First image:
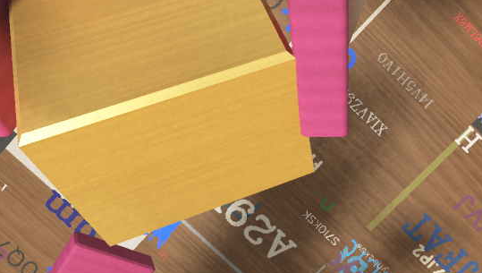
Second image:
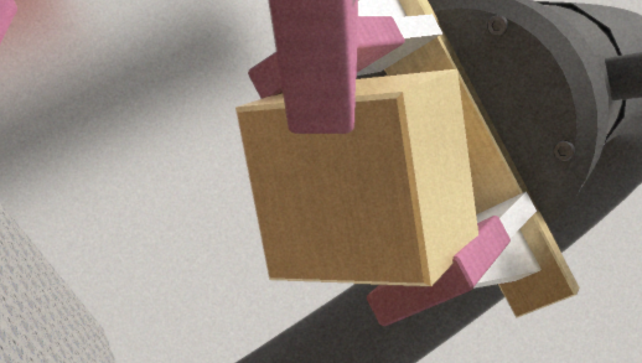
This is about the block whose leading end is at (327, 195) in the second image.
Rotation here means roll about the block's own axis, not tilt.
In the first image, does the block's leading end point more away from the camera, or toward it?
away
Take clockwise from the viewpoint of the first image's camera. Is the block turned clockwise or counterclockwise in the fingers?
counterclockwise
